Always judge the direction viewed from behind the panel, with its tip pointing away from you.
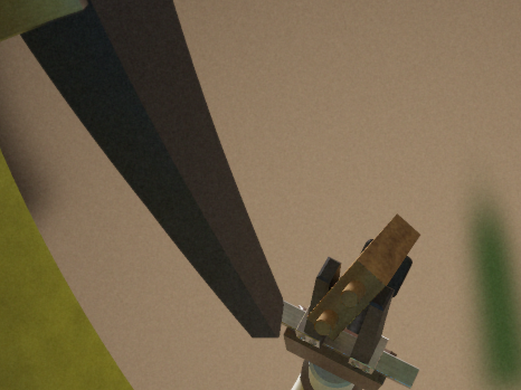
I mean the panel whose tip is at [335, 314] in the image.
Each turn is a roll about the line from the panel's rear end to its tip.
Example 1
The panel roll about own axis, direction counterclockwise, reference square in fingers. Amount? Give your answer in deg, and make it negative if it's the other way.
16
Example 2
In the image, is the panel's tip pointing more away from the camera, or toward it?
Toward
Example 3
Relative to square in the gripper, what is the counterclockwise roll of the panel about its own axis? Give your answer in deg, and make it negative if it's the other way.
16
